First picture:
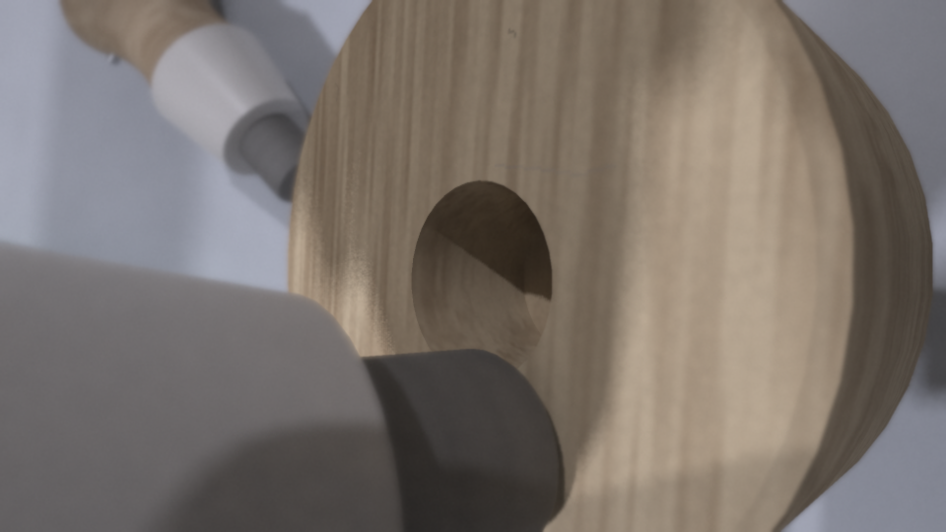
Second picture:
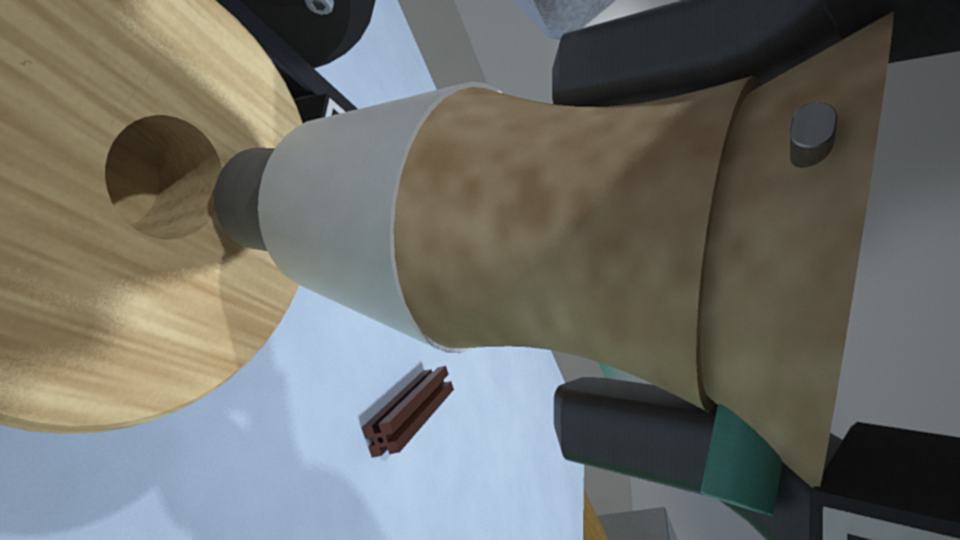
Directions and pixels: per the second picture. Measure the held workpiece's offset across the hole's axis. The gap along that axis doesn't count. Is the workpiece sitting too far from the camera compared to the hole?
Yes
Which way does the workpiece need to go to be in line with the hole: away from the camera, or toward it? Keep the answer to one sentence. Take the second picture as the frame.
It needs to go toward the camera.
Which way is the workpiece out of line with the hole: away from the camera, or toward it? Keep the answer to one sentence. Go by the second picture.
It is out of line away from the camera.
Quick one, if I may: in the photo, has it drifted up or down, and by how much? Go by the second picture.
Down, 2 mm
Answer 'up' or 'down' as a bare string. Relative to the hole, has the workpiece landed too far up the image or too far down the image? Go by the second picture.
down
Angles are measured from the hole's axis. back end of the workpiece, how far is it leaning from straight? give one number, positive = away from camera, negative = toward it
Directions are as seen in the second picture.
-2°
